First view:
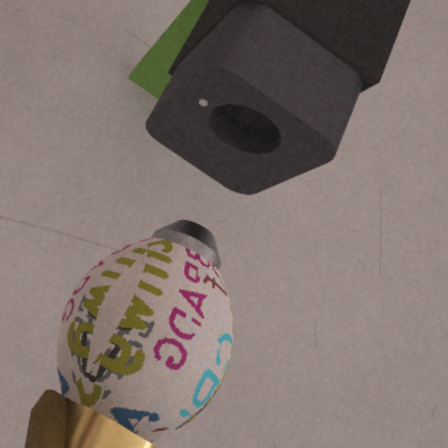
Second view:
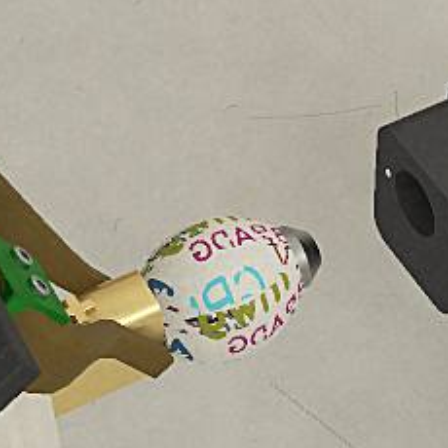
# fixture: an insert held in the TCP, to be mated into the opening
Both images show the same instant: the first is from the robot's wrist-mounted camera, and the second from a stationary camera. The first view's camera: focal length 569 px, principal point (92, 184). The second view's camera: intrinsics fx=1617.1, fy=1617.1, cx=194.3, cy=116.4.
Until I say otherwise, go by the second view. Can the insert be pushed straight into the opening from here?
Yes. It's lined up and straight, so push it straight in.
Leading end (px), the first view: (195, 231)
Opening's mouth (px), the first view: (243, 130)
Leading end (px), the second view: (311, 248)
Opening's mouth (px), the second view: (414, 203)
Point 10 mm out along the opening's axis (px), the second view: (378, 219)
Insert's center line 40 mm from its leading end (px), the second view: (158, 316)
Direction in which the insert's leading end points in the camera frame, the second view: [0.89, -0.36, 0.29]
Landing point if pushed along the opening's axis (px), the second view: (414, 203)
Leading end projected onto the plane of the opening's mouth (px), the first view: (243, 130)
